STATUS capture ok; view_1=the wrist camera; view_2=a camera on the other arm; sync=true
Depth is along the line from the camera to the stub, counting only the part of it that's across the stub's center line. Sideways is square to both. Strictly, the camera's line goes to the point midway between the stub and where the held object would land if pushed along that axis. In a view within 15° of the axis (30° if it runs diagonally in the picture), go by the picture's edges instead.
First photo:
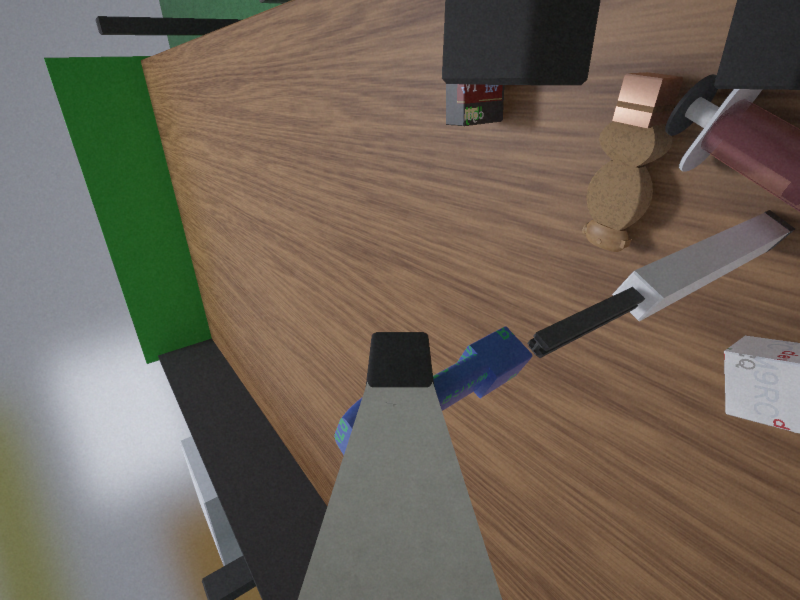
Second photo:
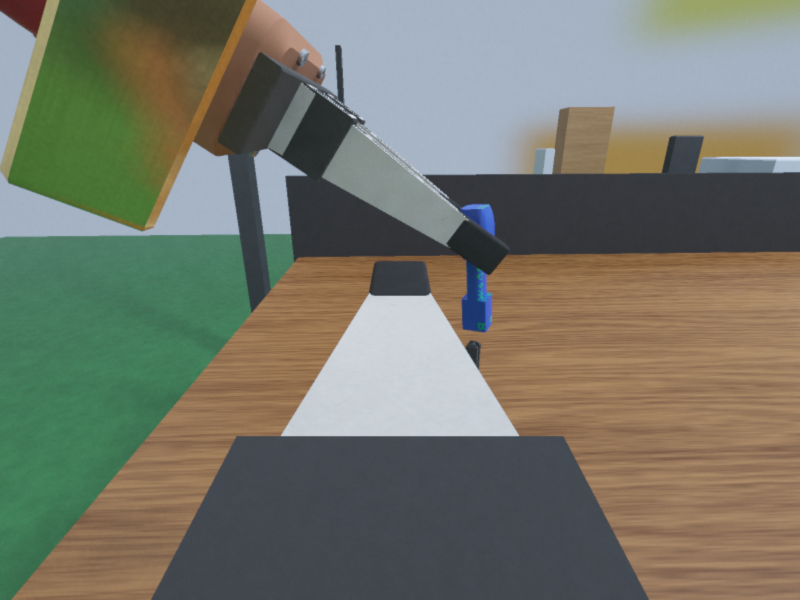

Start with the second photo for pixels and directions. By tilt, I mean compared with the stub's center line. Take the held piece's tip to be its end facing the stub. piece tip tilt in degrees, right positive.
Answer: 4

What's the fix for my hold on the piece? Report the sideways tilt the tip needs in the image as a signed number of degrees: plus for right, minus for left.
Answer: -4°

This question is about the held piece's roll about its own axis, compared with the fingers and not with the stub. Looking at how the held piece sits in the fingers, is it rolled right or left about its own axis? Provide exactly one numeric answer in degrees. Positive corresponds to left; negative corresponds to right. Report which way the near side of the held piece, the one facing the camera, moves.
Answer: 28

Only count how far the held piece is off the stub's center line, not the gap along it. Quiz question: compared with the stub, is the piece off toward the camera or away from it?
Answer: Toward it

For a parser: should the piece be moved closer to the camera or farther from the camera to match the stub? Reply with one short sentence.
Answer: It should be moved farther from the camera.

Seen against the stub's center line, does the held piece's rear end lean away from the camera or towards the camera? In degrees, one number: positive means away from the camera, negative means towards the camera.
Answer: -1

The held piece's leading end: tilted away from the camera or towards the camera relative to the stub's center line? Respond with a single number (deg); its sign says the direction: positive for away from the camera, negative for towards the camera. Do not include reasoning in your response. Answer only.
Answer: 1
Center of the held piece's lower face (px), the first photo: (510, 351)
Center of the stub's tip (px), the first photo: (535, 346)
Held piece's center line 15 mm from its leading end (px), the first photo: (471, 373)
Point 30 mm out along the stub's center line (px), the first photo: (451, 388)
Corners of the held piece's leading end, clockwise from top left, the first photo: (506, 324), (534, 354), (515, 376), (489, 347)
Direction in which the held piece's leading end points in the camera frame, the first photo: [0.77, -0.31, 0.56]
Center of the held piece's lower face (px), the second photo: (477, 326)
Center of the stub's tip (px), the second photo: (473, 342)
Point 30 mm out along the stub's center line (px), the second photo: (477, 278)
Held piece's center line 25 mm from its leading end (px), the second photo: (476, 271)
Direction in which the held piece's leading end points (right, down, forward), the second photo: [0.09, 0.93, 0.36]
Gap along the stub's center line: 0.0088 m
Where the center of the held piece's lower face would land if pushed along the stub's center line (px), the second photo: (476, 344)
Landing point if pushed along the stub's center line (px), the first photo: (533, 340)
